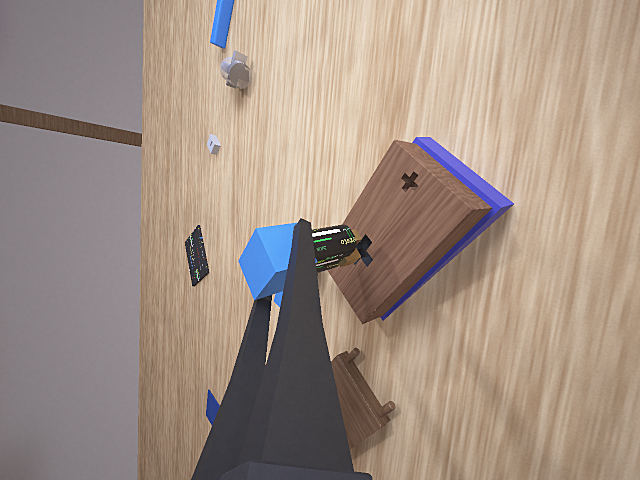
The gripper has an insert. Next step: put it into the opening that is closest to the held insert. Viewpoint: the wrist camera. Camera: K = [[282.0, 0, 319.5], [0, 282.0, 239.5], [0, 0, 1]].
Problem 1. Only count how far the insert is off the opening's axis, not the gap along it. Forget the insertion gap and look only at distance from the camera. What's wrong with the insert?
Too close to the camera.
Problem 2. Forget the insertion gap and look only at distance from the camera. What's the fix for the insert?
Move it away from the camera.
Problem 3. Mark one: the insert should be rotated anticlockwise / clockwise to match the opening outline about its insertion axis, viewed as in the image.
anticlockwise
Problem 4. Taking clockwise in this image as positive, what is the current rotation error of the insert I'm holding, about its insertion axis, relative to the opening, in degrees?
+10°
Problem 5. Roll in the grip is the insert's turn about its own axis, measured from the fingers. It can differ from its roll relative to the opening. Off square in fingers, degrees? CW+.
+6°
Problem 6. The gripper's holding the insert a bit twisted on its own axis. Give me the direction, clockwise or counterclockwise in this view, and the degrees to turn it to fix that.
Counterclockwise, 6°
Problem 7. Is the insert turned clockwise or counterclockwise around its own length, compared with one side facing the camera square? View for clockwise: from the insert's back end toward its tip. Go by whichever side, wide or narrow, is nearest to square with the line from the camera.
Counterclockwise
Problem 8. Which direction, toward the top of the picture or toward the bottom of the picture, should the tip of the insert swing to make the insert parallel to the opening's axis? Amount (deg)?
Down, 3°
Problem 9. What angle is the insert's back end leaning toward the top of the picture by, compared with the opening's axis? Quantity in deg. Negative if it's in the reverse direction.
-3
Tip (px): (349, 244)
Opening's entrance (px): (360, 250)
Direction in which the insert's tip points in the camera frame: [0.76, -0.15, 0.63]
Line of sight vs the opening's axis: 44°
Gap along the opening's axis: 15 mm
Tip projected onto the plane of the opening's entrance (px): (366, 241)
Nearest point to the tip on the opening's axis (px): (342, 253)
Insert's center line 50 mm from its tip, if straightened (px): (273, 256)
